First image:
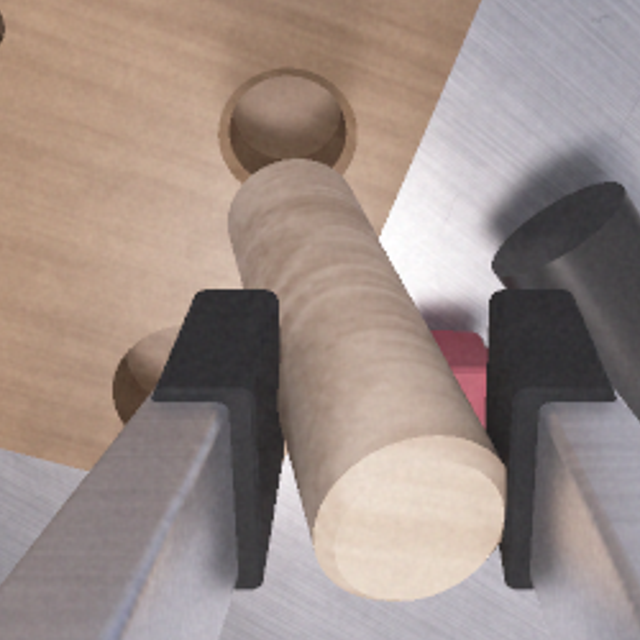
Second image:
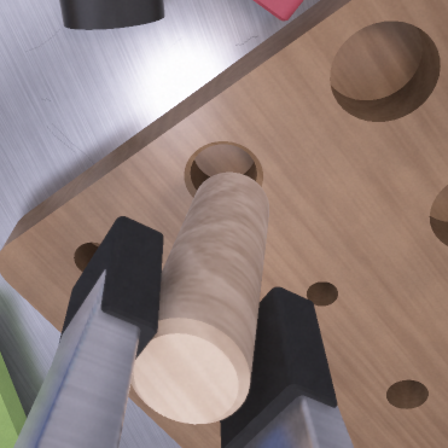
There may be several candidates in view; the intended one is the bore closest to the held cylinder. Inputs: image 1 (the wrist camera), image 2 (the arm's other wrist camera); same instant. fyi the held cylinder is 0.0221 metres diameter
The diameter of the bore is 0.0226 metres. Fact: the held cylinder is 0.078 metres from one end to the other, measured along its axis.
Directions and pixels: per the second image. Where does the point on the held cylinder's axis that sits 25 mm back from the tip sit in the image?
(221, 243)
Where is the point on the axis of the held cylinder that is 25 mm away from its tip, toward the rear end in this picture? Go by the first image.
(320, 286)
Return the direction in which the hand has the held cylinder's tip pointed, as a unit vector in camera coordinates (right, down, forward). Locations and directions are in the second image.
[0.23, -0.31, 0.92]
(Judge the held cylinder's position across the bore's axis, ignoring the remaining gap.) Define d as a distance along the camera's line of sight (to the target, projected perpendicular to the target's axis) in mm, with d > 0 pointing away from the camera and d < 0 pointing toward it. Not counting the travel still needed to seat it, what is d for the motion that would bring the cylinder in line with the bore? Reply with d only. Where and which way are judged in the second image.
4.8
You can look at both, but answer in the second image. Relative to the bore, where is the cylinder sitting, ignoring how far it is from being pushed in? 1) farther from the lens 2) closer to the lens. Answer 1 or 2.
2
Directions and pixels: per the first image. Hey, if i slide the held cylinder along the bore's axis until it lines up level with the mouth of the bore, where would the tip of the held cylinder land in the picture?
(289, 163)
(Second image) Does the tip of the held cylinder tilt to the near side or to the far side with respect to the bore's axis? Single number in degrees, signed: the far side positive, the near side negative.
8
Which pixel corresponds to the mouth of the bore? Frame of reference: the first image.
(288, 135)
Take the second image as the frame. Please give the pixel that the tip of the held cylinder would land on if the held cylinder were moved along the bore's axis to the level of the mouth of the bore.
(232, 164)
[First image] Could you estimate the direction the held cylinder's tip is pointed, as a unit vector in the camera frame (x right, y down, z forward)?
[-0.25, -0.42, 0.87]
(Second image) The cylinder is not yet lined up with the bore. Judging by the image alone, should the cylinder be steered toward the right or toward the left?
Toward the left
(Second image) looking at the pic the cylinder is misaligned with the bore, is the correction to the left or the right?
to the left
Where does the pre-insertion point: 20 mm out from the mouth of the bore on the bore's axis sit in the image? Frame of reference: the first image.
(289, 170)
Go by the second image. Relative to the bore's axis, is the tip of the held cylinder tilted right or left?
Right
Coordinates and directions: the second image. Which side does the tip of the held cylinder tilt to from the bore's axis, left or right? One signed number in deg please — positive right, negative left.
6
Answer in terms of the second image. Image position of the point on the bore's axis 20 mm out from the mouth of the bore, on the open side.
(222, 207)
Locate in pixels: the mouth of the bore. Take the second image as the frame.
(223, 177)
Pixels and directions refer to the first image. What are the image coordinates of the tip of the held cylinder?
(291, 215)
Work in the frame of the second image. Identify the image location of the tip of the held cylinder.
(231, 205)
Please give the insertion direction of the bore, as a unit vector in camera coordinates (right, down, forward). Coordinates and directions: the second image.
[0.12, -0.44, 0.89]
